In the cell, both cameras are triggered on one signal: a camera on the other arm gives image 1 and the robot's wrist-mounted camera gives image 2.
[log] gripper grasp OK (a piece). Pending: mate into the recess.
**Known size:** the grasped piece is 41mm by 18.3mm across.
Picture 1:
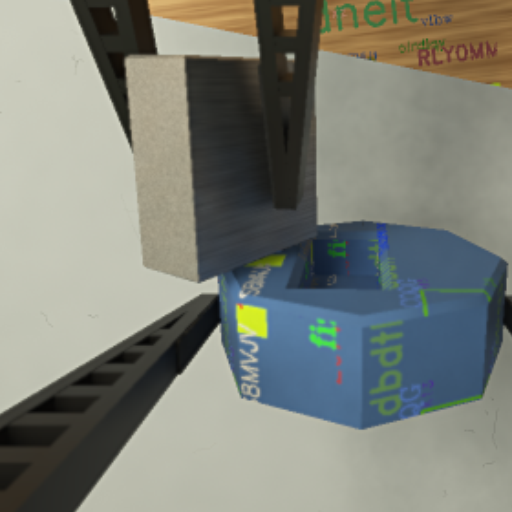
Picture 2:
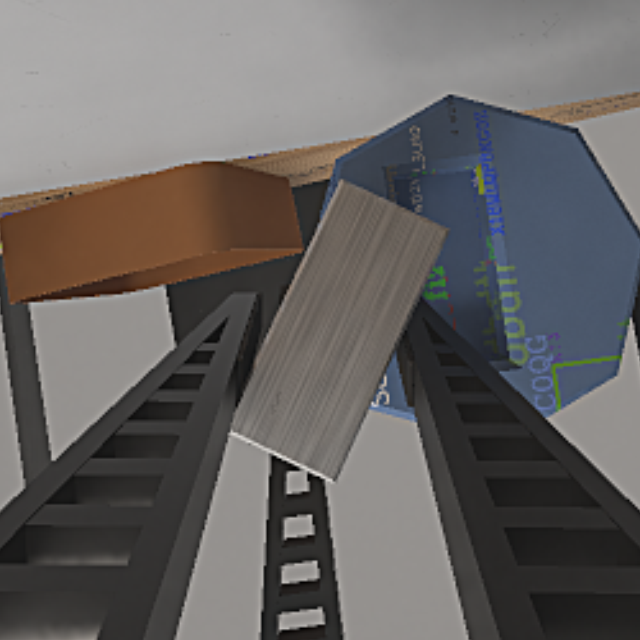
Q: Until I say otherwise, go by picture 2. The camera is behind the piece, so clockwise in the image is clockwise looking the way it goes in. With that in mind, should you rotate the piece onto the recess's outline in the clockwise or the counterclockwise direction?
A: Rotate it in the counterclockwise direction.
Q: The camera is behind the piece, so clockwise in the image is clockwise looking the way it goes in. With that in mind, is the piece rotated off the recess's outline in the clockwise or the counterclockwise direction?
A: It's rotated off in the clockwise direction.
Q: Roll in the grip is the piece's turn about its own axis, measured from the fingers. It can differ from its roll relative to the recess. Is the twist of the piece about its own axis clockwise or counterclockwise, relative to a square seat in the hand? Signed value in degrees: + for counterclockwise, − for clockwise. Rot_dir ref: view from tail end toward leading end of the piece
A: -25
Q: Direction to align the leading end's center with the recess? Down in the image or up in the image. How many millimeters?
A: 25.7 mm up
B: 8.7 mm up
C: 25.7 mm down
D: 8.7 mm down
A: B
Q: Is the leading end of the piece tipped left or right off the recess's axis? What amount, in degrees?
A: 0°
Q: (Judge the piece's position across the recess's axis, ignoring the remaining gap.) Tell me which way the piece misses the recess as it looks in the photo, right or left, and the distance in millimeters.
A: Left, 25.0 millimeters
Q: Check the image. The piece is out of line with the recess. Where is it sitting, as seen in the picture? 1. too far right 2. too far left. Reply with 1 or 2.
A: 2
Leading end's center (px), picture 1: (238, 251)
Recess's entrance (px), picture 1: (342, 255)
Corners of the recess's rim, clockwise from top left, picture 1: (312, 232), (378, 233), (382, 286), (295, 285)
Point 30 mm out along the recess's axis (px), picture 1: (342, 140)
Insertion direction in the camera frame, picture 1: [-0.01, 0.97, 0.23]
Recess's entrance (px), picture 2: (452, 266)
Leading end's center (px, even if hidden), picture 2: (334, 308)
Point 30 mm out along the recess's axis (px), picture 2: (479, 267)
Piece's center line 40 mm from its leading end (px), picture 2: (337, 324)
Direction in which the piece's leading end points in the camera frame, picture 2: [-0.01, 0.10, 1.00]
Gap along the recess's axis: 2.6 mm
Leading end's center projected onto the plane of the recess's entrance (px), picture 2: (334, 308)
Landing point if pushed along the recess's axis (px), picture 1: (238, 261)
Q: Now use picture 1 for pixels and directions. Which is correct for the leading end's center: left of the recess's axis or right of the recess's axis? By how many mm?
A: Left, 26.5 mm
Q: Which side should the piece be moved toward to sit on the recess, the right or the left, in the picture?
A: right
